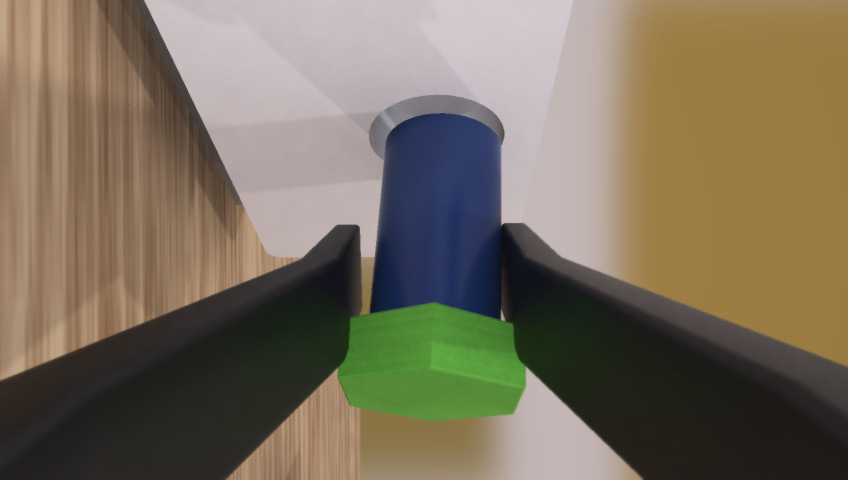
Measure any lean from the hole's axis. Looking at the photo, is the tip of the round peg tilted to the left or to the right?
To the right.

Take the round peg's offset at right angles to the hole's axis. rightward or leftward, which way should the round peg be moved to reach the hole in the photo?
leftward

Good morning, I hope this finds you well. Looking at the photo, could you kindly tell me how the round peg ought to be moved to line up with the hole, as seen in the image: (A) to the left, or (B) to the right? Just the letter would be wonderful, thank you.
A

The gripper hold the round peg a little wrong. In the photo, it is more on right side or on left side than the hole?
Right side

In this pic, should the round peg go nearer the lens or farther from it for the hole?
Nearer

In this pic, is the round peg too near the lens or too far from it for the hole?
Too far
